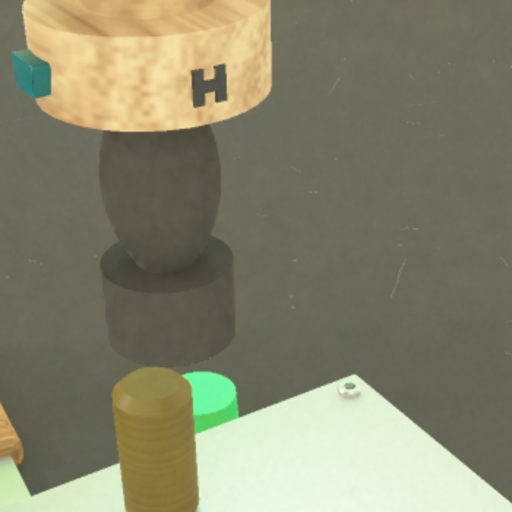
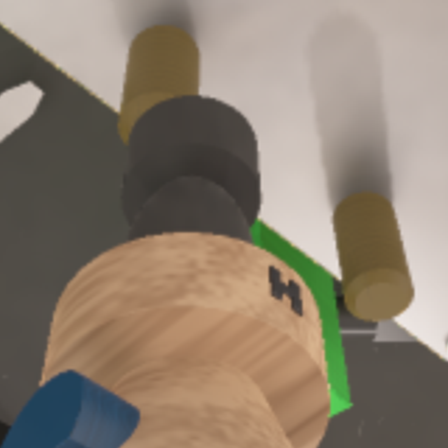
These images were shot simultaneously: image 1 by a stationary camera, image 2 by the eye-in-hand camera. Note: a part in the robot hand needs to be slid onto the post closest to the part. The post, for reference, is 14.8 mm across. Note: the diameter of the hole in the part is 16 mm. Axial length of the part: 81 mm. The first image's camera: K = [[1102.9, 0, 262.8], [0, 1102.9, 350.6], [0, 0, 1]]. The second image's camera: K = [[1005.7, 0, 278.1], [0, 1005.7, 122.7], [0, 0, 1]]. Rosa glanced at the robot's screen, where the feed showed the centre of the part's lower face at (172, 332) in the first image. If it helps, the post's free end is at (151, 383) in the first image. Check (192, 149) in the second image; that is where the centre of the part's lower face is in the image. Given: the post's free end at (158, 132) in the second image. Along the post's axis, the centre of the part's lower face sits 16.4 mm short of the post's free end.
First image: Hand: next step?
Move the part 4.4 mm left and 9.1 mm away from the camera. Then push it straight on.
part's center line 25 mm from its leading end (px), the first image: (162, 197)
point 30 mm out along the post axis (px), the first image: (138, 237)
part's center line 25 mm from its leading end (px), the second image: (190, 247)
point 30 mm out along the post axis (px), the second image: (149, 237)
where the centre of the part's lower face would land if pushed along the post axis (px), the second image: (194, 97)
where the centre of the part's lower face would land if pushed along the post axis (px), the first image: (178, 410)
